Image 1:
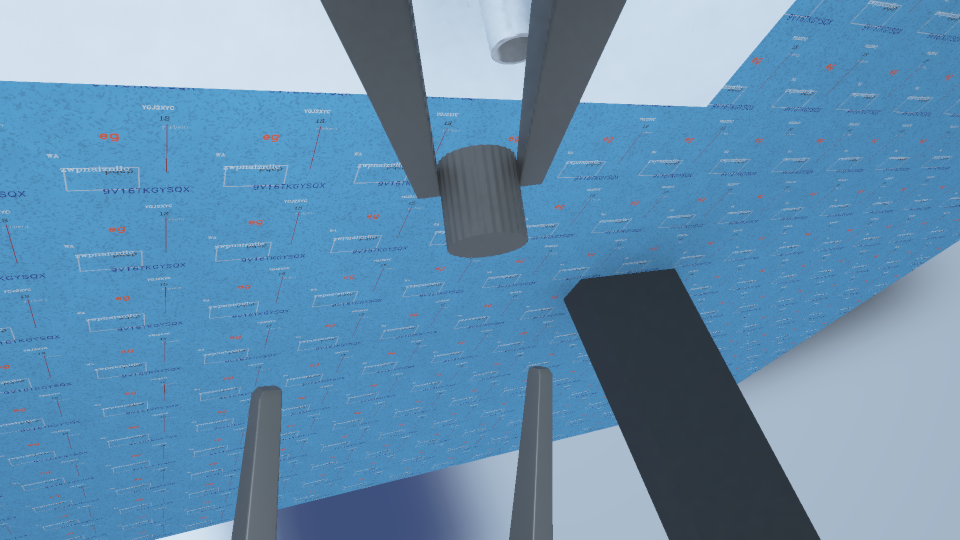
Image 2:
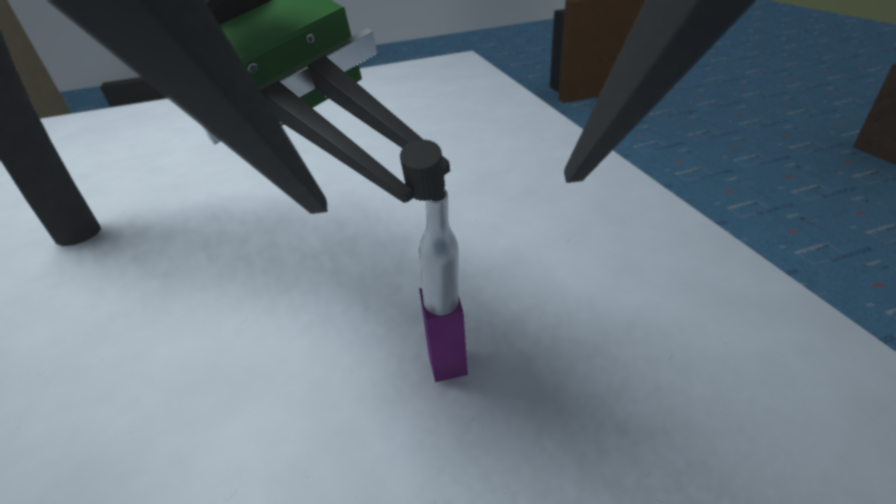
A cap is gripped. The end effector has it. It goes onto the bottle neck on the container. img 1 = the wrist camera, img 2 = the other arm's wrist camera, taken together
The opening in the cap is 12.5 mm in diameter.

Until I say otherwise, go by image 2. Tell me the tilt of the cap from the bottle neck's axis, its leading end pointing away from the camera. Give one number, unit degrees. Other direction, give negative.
2

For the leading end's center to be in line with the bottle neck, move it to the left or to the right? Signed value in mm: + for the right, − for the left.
5

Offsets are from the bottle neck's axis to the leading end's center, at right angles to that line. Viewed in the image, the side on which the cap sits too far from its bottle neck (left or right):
Left

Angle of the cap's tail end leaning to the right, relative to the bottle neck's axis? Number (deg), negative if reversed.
-4

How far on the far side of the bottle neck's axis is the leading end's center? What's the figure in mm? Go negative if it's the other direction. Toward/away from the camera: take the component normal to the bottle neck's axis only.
-15

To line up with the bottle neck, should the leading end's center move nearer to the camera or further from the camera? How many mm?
15 mm further
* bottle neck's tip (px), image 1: [517, 50]
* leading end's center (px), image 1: [476, 162]
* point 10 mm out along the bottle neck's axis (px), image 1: [527, 91]
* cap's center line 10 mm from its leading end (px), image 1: [482, 205]
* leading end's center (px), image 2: [425, 186]
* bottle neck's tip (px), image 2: [436, 194]
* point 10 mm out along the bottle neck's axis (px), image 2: [435, 179]
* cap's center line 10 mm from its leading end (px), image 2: [423, 169]
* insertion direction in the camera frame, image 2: [0.01, 0.61, 0.79]
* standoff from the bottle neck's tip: 20 mm
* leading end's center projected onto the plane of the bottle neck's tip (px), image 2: [427, 217]
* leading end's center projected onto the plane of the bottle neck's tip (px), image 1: [458, 80]
